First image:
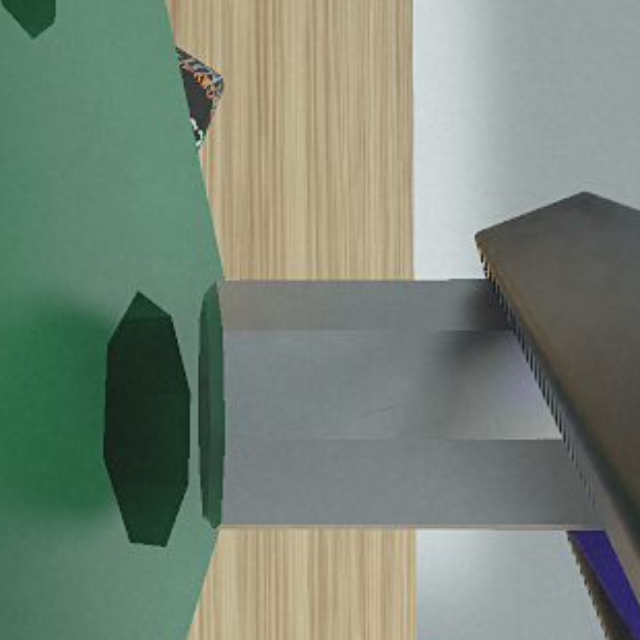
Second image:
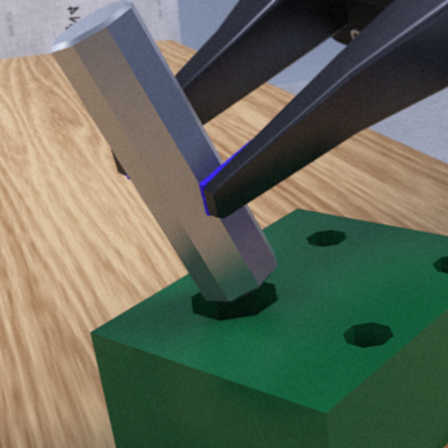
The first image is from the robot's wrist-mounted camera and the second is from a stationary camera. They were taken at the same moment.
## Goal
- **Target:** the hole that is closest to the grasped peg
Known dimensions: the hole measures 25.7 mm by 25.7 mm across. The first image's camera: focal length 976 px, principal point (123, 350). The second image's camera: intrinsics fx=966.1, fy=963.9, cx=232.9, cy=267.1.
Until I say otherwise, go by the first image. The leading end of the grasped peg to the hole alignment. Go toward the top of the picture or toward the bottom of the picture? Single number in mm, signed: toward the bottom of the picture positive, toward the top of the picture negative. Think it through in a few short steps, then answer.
Tip at (203, 407), hole at (152, 421)
Gap along the axis ≈ 6.6 mm
Pushed straight in, it lands at (142, 409)
Its miss has a component of 11.9 px toward the top of the picture
Scale that way ≈ 9.63 px/mm
Offset = 11.9 / 9.63 = 1.2 mm
Answer: +1.2
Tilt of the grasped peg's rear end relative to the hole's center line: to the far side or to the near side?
Far side
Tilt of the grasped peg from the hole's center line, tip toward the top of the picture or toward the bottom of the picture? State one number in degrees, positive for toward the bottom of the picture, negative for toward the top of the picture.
-2
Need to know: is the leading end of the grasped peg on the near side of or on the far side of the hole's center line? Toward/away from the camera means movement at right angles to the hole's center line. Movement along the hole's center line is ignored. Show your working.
The first image: tip at (203, 407), hole at (152, 421)
The second image: tip at (241, 278), hole at (234, 298)
Let g be the gap along the axis, d the offset away from the first image's camera, and s the offset downward in the first image
s ≈ -1.2 mm
In the first image it looks 5.2 mm out along the axis: 0.94 g + 0.34 d = 5.2
In the second image it looks 3.1 mm across the axis (right is positive): -0.98 d - 0.18 s = 3.1
Solving: g = 6.6 mm, d = -2.9 mm
Answer: Near side
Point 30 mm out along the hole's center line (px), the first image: (451, 412)
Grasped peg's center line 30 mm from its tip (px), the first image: (505, 407)
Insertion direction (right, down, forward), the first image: [-0.93, 0.05, 0.37]
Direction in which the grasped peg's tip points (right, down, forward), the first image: [-1.00, 0.00, 0.03]
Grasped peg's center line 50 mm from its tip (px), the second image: (157, 137)
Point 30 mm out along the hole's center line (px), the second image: (220, 205)
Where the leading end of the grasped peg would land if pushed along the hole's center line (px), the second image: (244, 297)
